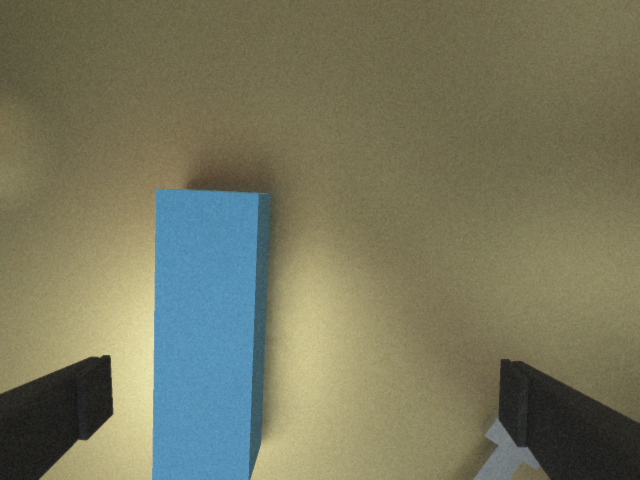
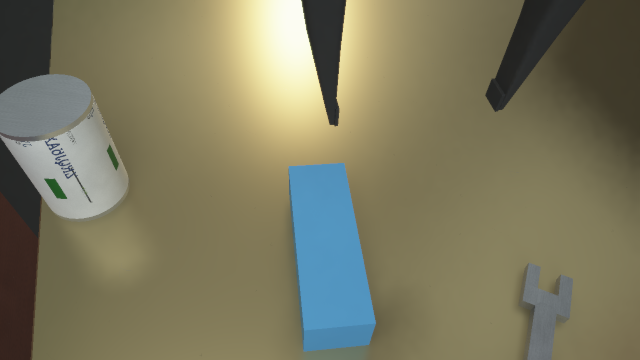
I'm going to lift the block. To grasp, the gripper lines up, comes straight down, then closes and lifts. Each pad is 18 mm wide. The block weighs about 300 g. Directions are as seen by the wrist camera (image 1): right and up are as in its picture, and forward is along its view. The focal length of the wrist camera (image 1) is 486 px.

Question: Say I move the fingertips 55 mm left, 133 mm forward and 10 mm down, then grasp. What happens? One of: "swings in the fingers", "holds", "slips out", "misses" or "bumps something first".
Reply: holds

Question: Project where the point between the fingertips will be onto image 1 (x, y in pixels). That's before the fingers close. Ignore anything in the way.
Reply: [212, 332]

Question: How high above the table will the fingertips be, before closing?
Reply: 21 mm

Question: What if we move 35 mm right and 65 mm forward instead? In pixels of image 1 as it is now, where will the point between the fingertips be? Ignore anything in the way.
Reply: [391, 339]

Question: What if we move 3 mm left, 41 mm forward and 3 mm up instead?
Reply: [299, 345]

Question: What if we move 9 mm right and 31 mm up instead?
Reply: [335, 277]

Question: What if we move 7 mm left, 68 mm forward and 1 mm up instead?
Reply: [292, 335]

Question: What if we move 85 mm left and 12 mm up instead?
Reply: [2, 343]

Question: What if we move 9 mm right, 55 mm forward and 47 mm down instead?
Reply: [330, 463]

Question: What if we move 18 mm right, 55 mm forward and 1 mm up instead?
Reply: [353, 342]
